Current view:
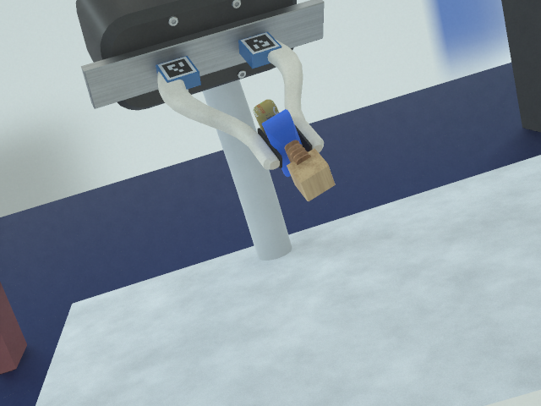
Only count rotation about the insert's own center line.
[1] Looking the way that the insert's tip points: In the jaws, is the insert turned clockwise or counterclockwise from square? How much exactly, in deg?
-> 16 deg clockwise
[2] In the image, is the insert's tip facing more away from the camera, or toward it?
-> toward
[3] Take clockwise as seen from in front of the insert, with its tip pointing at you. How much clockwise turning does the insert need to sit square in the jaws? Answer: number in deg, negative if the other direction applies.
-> 16
